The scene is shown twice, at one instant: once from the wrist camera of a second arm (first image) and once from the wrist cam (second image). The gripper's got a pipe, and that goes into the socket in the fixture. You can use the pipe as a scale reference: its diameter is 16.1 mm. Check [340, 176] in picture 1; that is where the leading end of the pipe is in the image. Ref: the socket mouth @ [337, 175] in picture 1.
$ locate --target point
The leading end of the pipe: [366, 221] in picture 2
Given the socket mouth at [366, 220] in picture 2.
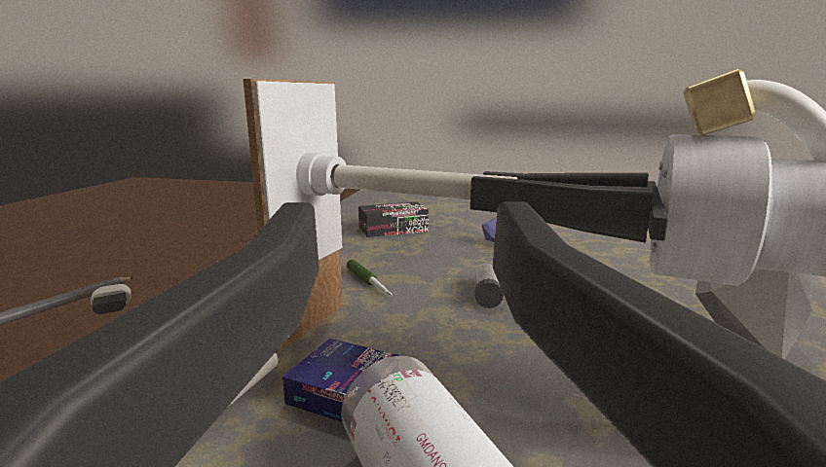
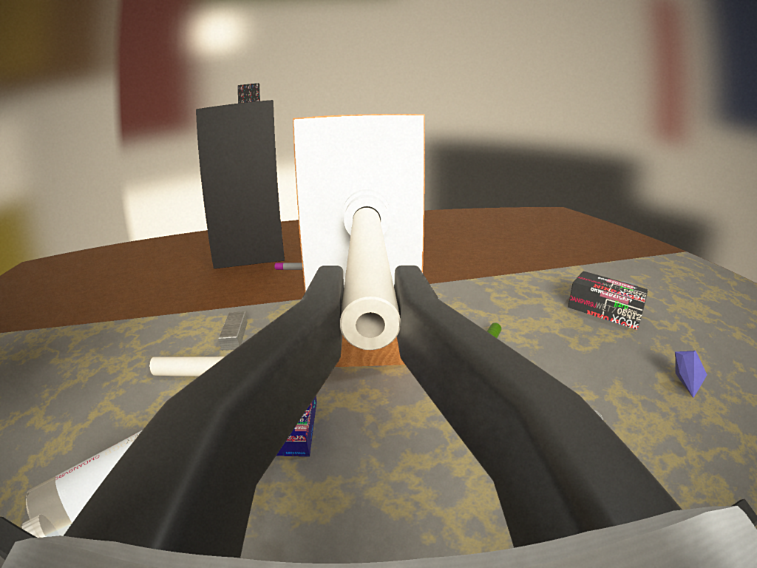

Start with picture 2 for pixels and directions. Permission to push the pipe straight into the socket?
Yes. It's lined up and straight, so slide it straight in.
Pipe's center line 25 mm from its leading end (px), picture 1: [371, 178]
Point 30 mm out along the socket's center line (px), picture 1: [374, 178]
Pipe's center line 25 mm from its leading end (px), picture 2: [366, 231]
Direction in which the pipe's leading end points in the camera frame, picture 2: [-0.04, -0.38, 0.92]
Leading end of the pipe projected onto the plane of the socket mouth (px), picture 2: [366, 220]
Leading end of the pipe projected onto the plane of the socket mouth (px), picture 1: [337, 175]
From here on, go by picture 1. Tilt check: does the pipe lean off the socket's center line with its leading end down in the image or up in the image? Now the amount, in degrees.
0.0 degrees
